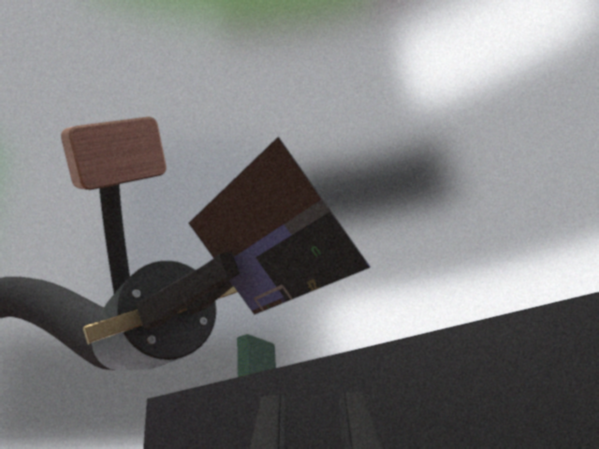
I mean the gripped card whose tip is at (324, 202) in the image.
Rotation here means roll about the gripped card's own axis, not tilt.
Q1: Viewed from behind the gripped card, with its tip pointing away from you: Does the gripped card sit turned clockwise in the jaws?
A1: Yes

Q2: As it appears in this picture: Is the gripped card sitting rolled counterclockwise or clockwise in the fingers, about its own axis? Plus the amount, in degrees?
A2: 17.9 degrees counterclockwise

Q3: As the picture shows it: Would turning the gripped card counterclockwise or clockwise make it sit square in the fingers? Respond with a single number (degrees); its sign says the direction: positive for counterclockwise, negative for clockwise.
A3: -17.9

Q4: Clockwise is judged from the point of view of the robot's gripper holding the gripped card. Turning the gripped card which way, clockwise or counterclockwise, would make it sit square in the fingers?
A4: Counterclockwise
